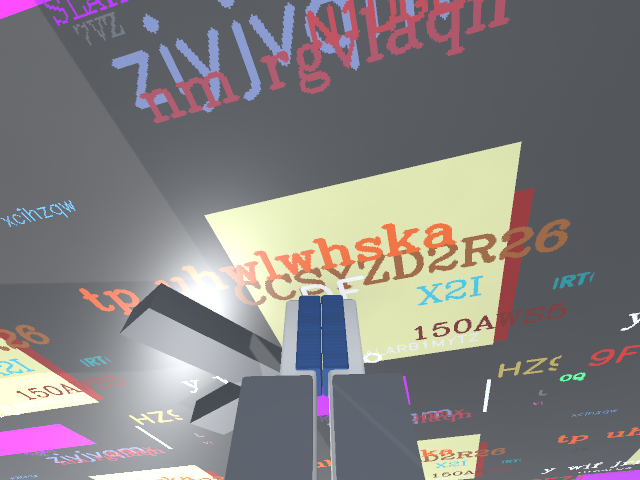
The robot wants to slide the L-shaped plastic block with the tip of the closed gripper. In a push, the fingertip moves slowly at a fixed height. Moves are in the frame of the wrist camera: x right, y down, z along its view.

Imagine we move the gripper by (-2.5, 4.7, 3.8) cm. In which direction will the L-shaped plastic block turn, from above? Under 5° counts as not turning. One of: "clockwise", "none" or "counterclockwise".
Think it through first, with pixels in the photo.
The push goes from (321, 310) to (275, 381).
In the photo, it goes mostly down.
The center of mass is at (234, 374).
The push's line passes right of the center of mass.
Pushing down, right of the center of mass, turns it clockwise.
Answer: clockwise
